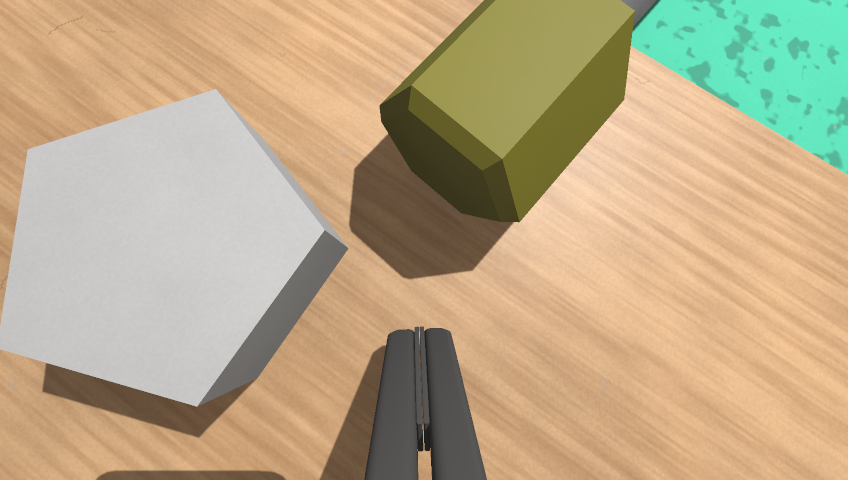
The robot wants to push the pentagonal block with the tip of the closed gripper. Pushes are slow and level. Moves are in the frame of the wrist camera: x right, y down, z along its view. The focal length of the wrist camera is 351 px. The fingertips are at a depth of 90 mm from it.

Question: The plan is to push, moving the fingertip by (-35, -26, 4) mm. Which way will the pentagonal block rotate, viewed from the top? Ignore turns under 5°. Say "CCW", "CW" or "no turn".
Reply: CCW
